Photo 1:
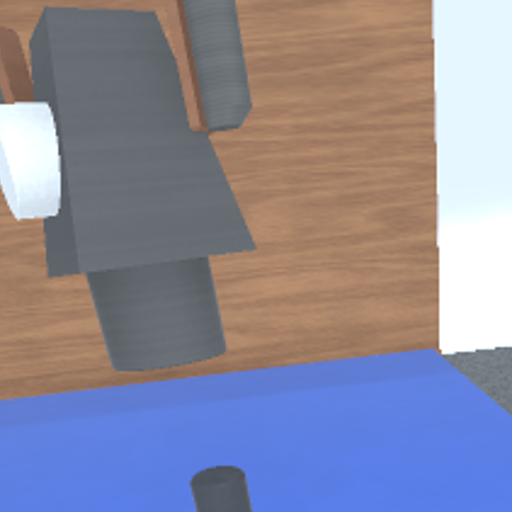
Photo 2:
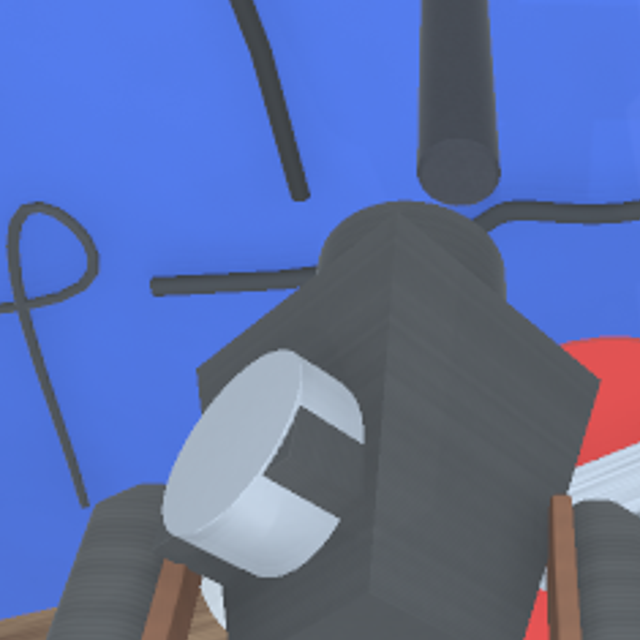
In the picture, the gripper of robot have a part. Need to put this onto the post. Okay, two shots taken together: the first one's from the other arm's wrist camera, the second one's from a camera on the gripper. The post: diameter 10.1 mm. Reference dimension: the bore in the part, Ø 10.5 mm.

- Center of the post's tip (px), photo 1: (217, 474)
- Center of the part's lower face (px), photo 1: (170, 359)
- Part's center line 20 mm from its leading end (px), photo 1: (138, 227)
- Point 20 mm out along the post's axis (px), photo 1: (193, 362)
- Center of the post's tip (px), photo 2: (459, 176)
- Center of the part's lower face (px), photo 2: (413, 275)
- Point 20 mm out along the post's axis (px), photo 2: (462, 289)
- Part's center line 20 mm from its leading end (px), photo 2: (400, 416)
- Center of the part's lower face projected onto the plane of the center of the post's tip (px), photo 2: (416, 160)
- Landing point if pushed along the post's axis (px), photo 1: (196, 470)
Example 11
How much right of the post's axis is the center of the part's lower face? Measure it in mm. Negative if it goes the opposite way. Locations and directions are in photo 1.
-3.5
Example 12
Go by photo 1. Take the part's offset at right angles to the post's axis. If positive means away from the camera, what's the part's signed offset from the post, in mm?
+4.3 mm
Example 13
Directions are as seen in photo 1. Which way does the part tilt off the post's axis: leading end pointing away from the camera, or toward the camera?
Toward
